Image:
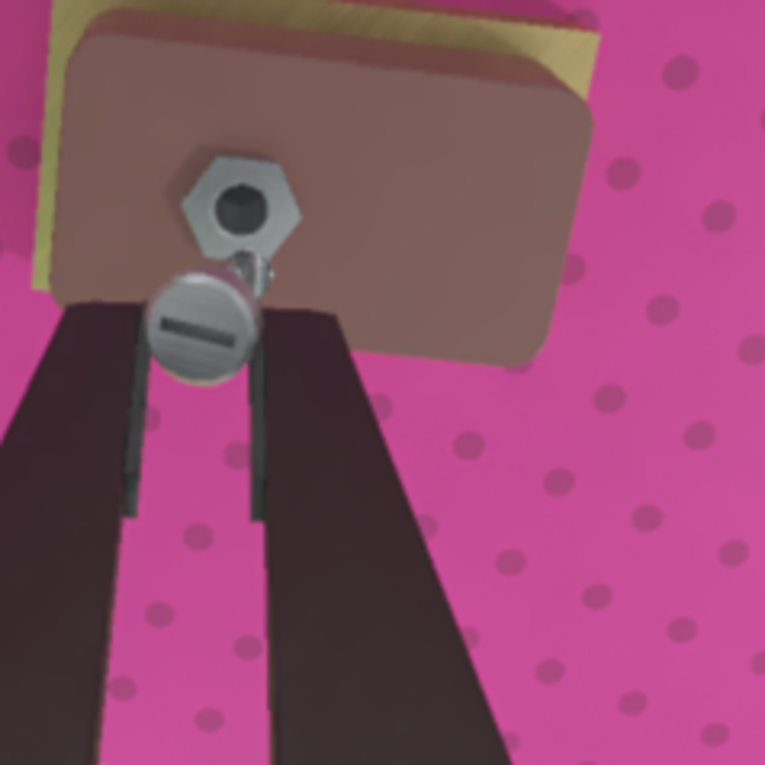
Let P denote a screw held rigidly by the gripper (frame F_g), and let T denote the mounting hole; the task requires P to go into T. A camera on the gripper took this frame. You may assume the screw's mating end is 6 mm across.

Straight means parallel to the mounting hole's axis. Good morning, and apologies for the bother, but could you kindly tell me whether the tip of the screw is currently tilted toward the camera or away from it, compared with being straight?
Away
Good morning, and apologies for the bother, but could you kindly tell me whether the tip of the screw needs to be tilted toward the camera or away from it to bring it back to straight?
Toward
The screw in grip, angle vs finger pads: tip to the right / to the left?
Right
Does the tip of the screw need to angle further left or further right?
Further left
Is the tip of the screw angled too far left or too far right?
Too far right
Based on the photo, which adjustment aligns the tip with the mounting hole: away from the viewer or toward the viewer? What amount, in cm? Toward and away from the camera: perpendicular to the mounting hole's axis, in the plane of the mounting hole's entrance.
0.07 cm away
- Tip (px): [248, 272]
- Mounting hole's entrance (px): [241, 211]
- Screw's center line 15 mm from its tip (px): [220, 304]
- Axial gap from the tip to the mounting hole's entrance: 2.58 cm
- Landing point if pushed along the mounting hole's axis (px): [245, 206]
